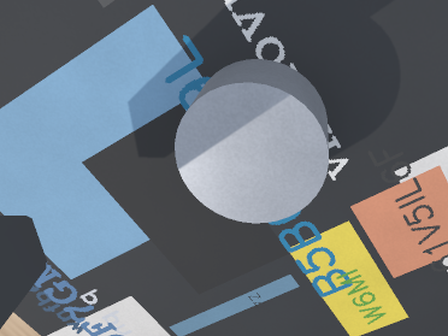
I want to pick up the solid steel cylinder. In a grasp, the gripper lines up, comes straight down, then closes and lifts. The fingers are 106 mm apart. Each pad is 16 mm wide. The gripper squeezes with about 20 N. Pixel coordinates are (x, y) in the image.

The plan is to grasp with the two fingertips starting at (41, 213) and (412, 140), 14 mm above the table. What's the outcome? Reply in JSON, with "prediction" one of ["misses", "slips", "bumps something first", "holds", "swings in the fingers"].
{"prediction": "holds"}
